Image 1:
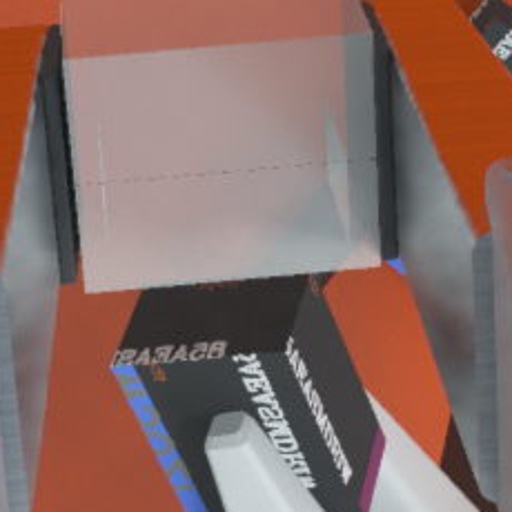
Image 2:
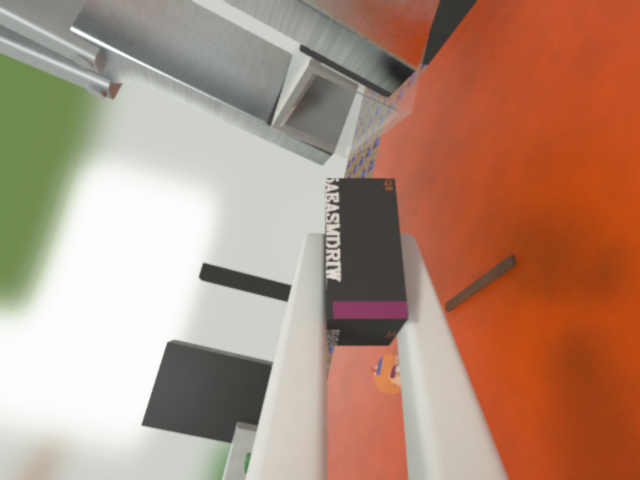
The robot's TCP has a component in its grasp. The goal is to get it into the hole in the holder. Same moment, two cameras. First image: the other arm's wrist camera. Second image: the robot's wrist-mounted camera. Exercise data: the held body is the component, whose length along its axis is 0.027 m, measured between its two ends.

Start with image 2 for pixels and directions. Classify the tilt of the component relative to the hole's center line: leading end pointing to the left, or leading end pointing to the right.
Left
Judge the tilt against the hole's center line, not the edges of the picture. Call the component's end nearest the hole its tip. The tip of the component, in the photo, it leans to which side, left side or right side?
left
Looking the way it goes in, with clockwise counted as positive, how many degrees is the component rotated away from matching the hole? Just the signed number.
-22
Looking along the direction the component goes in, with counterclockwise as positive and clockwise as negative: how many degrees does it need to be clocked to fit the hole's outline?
-22°
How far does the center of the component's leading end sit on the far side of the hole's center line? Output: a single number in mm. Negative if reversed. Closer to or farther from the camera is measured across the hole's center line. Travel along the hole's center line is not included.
4
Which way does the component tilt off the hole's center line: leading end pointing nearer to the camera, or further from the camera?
Further
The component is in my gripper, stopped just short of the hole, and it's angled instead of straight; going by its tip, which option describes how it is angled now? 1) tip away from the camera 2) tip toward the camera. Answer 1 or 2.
1
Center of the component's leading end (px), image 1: x=211, y=316
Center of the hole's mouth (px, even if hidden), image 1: x=224, y=230
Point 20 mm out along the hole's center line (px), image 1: x=235, y=401
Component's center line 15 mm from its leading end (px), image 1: x=257, y=413
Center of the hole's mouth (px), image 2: x=332, y=121
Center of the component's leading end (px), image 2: x=356, y=206
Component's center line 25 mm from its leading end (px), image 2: x=361, y=322
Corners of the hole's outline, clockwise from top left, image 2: x=316, y=78, x=393, y=113, x=344, y=153, x=283, y=128
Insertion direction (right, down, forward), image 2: [0.24, -0.95, 0.22]
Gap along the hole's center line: 15 mm
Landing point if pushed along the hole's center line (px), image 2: x=371, y=141
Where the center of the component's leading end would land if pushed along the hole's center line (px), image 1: x=202, y=188
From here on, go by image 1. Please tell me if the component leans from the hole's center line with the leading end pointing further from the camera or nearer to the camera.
Nearer
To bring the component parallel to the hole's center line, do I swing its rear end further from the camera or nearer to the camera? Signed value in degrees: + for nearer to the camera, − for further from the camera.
9
